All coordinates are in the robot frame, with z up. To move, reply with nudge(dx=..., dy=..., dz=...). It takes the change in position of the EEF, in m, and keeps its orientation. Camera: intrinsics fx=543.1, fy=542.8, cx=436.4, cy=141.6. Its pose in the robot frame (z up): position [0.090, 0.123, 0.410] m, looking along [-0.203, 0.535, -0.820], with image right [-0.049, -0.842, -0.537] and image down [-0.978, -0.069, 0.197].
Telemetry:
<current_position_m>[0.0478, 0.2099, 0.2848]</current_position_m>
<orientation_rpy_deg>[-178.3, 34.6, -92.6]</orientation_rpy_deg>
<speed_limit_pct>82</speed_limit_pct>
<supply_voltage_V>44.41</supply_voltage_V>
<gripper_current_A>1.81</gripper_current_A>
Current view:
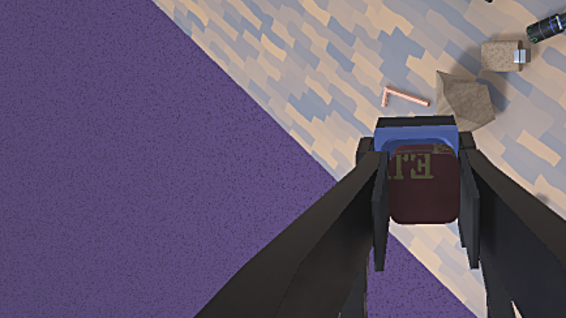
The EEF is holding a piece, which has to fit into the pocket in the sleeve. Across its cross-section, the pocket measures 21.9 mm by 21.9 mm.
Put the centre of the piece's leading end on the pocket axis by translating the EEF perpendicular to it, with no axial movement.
nudge(dx=-0.0025, dy=0.0018, dz=0.0011)
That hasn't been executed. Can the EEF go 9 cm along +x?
nudge(dx=0.0900, dy=0.0000, dz=0.0000)
